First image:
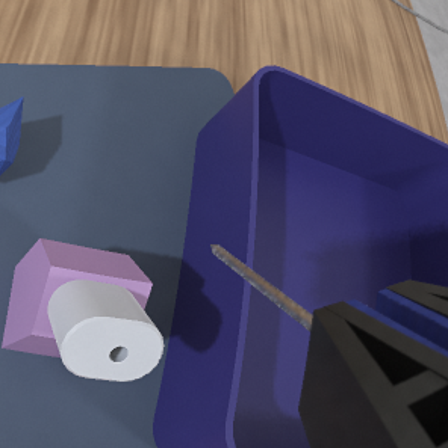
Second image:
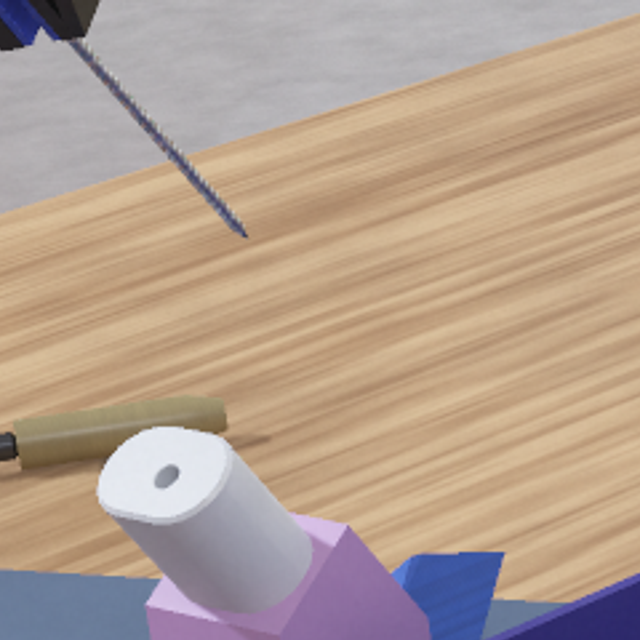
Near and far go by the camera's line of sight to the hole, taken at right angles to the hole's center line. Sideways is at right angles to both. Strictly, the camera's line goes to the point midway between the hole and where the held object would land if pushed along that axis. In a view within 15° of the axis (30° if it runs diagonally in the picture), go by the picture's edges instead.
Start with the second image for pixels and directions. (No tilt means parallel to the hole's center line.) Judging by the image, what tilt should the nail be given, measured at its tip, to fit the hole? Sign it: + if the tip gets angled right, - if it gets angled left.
-1.5°
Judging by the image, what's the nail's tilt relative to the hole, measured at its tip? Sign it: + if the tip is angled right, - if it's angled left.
1.5°
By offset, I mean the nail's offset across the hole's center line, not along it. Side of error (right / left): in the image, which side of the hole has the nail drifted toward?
Right
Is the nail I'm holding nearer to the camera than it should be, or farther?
It's farther than it should be.
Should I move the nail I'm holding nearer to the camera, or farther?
I should move it nearer.
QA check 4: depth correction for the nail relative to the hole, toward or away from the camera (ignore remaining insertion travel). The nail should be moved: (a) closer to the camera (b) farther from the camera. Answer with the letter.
a
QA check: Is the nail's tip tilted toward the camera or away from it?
The tip is tilted 2.1° toward the camera.
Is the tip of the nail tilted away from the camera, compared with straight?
No
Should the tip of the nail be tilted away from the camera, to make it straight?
Yes
